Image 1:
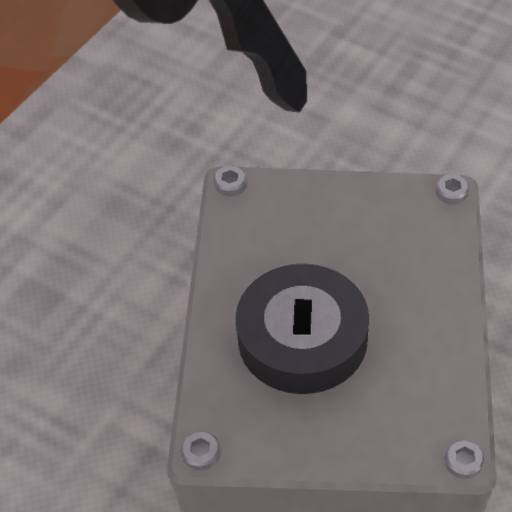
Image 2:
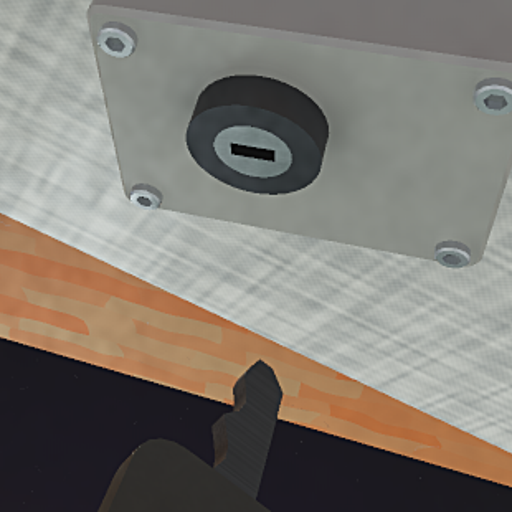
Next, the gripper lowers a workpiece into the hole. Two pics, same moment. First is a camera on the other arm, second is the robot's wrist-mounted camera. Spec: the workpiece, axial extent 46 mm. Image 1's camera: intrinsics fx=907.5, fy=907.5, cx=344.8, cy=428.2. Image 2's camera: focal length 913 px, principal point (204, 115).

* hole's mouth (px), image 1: (302, 316)
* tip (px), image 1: (296, 105)
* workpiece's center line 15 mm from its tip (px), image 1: (240, 19)
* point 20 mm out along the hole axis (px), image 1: (300, 239)
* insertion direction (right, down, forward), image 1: [-0.03, 0.47, 0.88]
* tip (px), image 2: (260, 369)
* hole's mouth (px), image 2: (252, 152)
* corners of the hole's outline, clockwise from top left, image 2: (230, 142), (274, 150), (274, 161), (231, 154)
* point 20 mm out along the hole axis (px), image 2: (222, 254)
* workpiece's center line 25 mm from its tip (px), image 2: (217, 508)
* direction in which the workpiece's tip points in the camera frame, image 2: [0.24, -0.37, 0.90]
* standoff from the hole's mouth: 37 mm
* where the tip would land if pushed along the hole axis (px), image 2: (311, 159)
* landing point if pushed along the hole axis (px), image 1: (300, 271)
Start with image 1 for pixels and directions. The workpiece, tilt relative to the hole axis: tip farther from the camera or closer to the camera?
closer
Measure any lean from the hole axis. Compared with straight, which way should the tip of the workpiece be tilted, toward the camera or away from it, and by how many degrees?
Away from the camera, 2.7°
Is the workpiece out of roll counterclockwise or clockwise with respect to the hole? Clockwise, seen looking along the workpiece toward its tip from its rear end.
clockwise
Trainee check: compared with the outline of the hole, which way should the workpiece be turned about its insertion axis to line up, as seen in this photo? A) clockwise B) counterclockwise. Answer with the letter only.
B
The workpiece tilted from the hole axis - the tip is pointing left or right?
right
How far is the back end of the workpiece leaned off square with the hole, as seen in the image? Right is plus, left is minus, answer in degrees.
-26.8°
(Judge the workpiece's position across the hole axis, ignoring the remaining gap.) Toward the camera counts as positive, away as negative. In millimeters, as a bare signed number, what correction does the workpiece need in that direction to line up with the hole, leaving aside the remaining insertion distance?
10
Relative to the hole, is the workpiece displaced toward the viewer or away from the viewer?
Away from the viewer
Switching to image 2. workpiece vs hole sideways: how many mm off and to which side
9 mm, right
